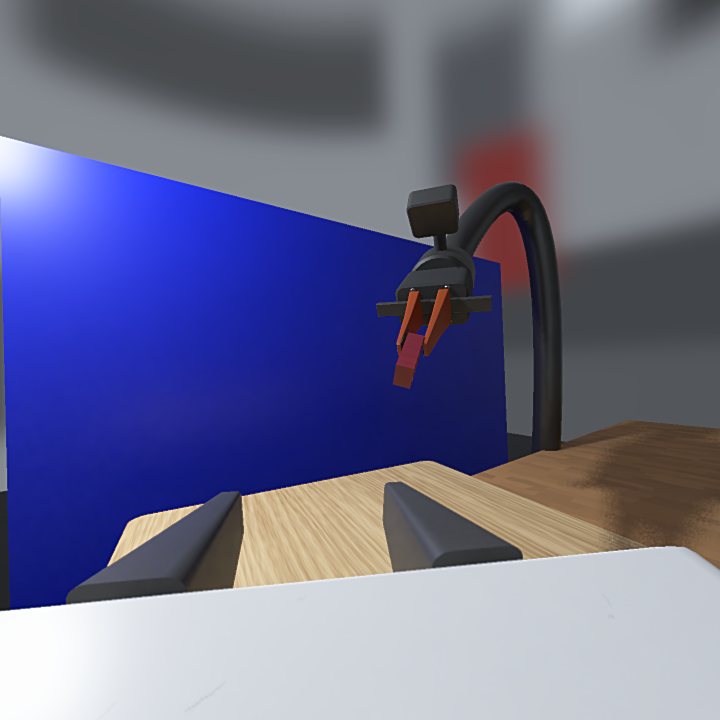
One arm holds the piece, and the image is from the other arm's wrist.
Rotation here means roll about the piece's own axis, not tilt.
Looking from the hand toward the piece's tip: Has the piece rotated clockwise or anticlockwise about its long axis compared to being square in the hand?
anticlockwise

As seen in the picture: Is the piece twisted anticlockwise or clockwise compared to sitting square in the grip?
clockwise
